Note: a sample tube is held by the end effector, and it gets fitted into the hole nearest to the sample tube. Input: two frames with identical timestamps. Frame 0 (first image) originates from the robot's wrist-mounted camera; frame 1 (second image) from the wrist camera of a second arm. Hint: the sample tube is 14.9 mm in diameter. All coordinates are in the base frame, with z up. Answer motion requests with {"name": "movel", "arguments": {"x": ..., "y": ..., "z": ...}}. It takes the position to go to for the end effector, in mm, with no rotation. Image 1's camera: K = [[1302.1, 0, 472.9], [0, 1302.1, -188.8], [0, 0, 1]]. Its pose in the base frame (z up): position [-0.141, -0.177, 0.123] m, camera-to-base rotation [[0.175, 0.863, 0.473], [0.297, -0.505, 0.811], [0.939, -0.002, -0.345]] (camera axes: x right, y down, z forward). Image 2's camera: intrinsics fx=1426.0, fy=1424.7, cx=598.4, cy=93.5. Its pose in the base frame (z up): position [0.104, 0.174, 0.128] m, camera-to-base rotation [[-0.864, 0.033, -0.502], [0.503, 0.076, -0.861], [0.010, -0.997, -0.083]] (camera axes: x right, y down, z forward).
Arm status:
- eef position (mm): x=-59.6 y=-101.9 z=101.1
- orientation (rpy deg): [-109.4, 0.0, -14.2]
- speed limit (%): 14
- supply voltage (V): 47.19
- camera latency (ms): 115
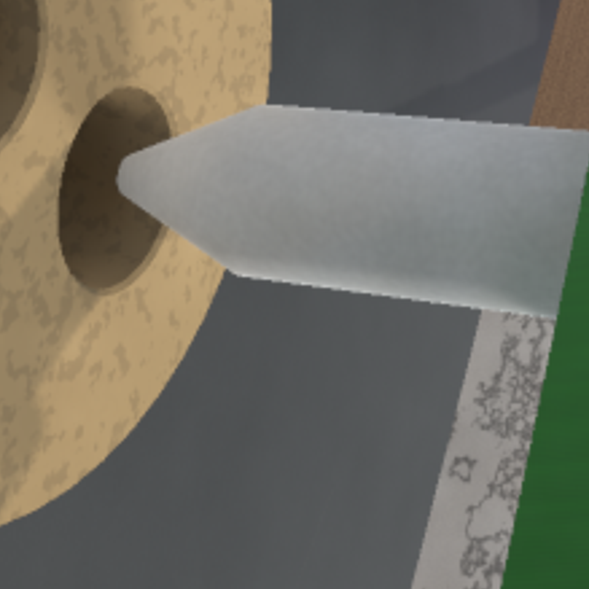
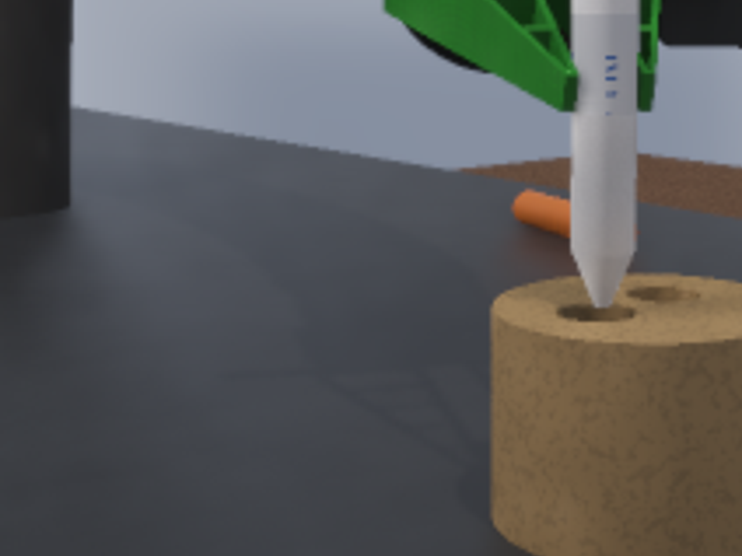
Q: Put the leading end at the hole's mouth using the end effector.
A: {"name": "movel", "arguments": {"x": -57.9, "y": -101.9, "z": 99.9}}
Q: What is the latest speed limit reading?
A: 14%
